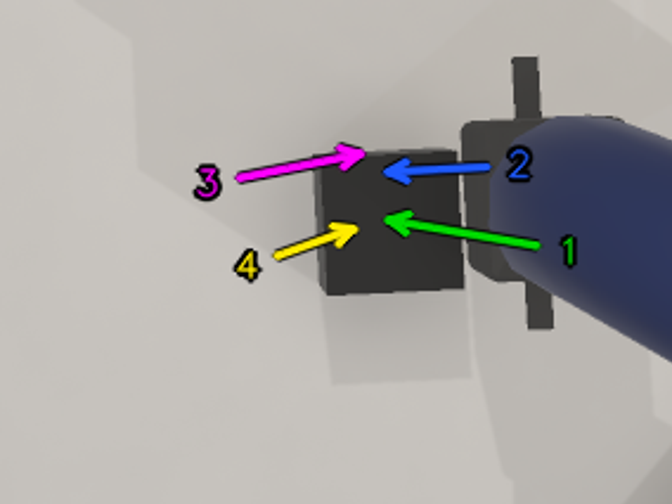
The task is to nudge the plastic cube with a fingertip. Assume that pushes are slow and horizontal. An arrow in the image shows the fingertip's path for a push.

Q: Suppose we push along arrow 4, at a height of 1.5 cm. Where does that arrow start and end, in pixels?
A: From [277, 255] to [353, 228]

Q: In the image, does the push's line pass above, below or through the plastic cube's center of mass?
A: Through it

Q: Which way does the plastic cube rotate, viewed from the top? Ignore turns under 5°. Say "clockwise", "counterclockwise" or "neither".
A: neither
